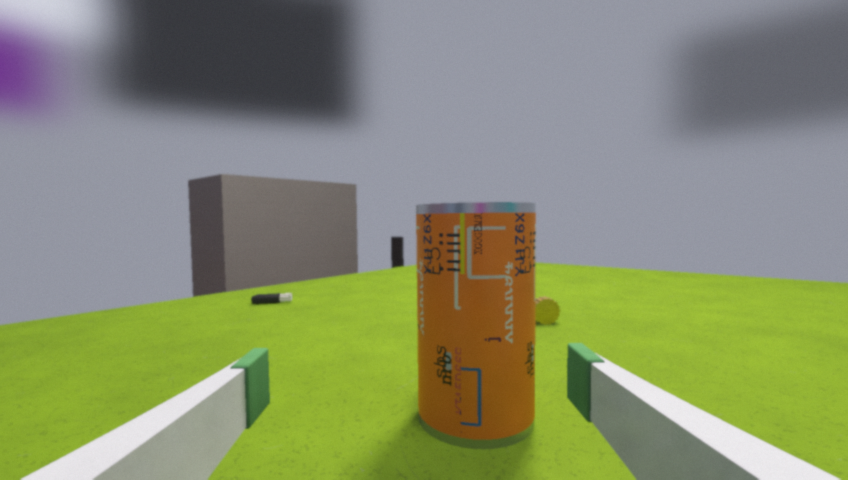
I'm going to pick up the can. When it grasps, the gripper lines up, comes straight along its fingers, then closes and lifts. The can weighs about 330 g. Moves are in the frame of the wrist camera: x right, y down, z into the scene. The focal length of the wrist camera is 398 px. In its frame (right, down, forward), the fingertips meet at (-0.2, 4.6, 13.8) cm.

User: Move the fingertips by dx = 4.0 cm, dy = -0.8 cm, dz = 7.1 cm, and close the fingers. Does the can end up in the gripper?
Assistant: No

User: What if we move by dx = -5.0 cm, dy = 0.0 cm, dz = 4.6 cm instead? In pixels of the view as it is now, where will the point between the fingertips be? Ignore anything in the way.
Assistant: (312, 339)

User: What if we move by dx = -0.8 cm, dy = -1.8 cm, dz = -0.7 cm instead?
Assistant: (393, 325)

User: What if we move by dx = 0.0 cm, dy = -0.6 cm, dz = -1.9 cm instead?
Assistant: (418, 374)

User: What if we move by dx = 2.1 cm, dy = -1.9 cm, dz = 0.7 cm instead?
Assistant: (477, 313)
